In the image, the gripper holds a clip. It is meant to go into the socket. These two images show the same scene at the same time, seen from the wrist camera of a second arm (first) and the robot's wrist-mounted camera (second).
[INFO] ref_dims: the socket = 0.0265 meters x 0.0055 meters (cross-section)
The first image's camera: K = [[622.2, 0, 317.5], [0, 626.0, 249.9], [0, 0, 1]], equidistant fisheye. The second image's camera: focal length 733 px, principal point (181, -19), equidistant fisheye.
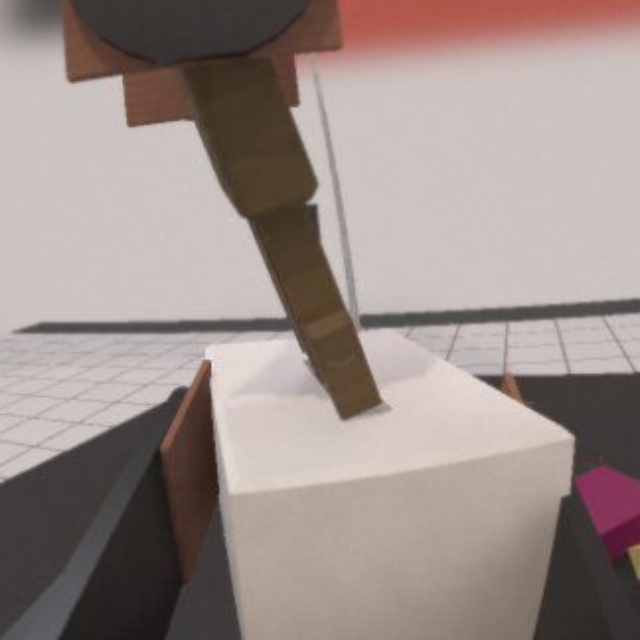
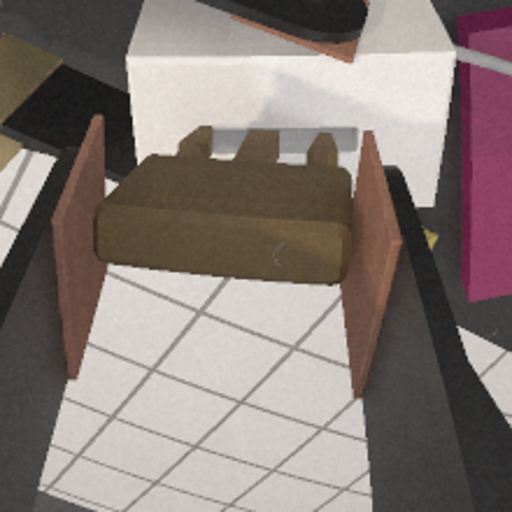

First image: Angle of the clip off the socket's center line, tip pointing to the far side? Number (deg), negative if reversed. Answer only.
12

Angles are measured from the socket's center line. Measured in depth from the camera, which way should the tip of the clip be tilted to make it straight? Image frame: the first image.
Toward the camera

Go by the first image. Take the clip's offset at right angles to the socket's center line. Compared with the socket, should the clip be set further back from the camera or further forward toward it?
Further back

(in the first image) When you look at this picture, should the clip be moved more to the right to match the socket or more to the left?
right

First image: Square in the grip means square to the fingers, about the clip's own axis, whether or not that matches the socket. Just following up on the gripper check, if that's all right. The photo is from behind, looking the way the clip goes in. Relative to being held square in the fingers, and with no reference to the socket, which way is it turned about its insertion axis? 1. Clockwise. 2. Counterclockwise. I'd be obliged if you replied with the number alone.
2

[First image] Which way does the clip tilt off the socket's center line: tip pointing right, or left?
right

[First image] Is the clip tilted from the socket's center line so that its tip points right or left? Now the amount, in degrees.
right, 18°

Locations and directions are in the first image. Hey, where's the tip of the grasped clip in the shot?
(336, 371)

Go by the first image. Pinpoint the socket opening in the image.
(341, 382)

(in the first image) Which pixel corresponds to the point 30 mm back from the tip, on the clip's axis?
(242, 139)

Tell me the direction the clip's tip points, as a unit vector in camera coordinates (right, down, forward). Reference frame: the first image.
[0.35, 0.90, 0.26]

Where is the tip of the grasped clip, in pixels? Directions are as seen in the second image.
(264, 142)

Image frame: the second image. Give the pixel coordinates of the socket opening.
(283, 141)

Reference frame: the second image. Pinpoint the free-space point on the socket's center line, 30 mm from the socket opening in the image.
(289, 261)

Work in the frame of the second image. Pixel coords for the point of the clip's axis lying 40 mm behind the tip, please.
(226, 228)

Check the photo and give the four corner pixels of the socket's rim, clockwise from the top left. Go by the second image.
(207, 128), (359, 126), (357, 151), (209, 154)

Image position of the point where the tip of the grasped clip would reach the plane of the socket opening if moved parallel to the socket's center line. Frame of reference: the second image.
(264, 134)

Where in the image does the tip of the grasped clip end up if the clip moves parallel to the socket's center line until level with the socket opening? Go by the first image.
(336, 390)

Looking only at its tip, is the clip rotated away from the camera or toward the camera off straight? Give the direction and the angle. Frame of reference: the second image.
Away from the camera, 21°

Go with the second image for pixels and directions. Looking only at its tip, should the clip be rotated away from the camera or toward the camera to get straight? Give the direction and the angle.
Toward the camera, 21°
